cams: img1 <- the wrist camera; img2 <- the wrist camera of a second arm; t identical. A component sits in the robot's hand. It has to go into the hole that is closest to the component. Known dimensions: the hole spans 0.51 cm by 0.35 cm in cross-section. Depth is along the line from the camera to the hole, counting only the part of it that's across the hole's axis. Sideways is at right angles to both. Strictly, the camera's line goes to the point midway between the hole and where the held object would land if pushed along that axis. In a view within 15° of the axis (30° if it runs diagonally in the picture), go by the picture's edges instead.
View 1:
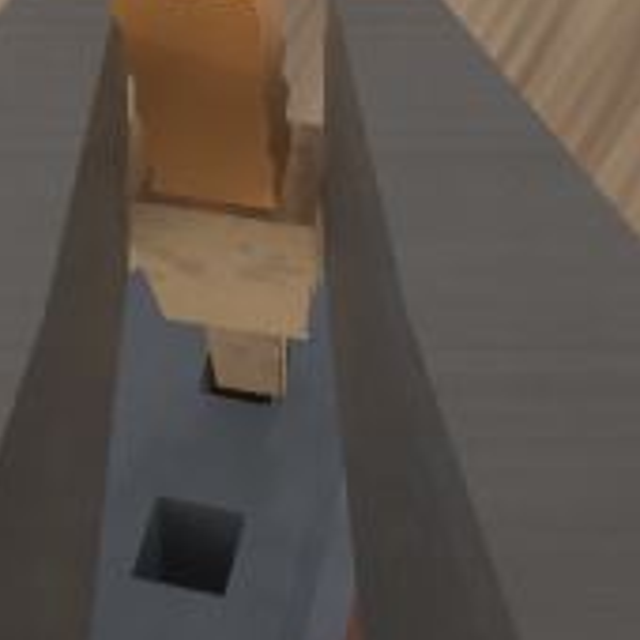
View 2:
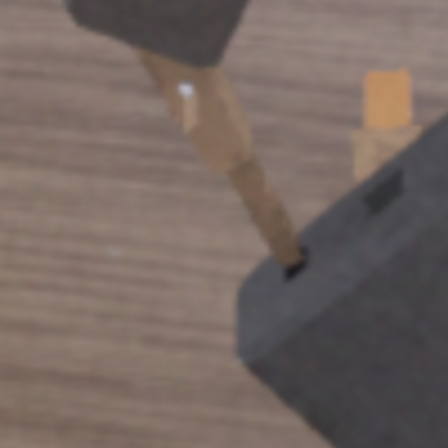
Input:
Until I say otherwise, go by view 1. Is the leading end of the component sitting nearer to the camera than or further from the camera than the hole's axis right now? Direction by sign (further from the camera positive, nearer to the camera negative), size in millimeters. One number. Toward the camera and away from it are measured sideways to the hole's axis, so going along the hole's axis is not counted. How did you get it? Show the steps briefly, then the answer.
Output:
View 1: tip at x=254, y=377, hole at x=238, y=378
View 2: tip at x=293, y=258, hole at x=295, y=264
Let g be the gap along the axis, d the offset away from view 1's camera, and s the offset to the right in view 1
s ≈ 1.1 mm
In view 1 it looks 0.0 mm out along the axis: 0.59 g + 0.81 d - 0.01 s = 0.0
In view 2 it looks 0.8 mm out along the axis: 0.93 g + 0.04 d + 0.37 s = 0.8
Solving: g = 0.4 mm, d = -0.3 mm
Answer: -0.3
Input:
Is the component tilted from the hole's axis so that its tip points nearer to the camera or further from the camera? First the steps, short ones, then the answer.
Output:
If it were straight, the component would be seen about 36° from end-on
It's seen about 20° from end-on
Its tail end leans 36 - 20 = 16° nearer to the camera, so its tip points further from the camera
Answer: Further
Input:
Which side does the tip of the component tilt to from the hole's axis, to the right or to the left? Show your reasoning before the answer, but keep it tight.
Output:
Tip at x=254, y=377
30 mm back along its center line: x=226, y=187
If it were straight, that would be at x=252, y=67
The difference has a component of 27.0 px to the left
At about 17.75 px/mm, that's 27.0 / 17.75 = 1.5 mm
Its tail end leans asin(1.5 / 30) = 3° that way, so its tip points to the right
Answer: Right
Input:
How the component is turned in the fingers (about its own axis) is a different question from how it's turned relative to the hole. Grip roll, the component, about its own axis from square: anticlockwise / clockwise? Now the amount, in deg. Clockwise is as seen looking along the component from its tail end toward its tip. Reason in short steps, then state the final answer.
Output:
Across its tip, its midline runs from x=232, y=374 to x=276, y=381
Square in the fingers, that would run from x=232, y=378 to x=276, y=377
So it's rolled about 11° clockwise
Answer: 11° clockwise
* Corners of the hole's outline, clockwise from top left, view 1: x=209, y=351, x=280, y=365, x=269, y=406, x=196, y=392
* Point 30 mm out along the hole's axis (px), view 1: x=233, y=69
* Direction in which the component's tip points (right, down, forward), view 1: [0.06, 0.51, 0.86]
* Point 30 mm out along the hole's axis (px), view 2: x=107, y=86
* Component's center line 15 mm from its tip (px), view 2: x=233, y=151
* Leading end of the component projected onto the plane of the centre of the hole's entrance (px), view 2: x=295, y=260
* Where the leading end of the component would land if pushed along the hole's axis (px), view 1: x=254, y=381
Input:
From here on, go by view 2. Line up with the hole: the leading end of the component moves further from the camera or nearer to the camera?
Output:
Nearer
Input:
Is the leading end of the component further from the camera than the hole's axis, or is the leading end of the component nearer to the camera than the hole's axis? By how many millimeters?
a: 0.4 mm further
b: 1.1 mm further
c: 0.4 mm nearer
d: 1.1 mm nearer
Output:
b
